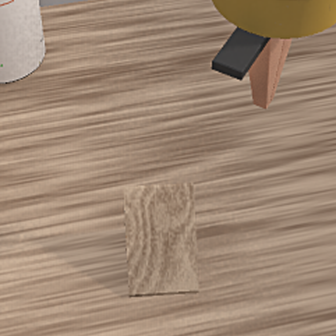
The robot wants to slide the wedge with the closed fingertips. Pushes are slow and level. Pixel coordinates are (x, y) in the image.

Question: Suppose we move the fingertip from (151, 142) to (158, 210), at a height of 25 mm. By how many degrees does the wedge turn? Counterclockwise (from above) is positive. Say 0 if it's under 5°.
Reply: 0
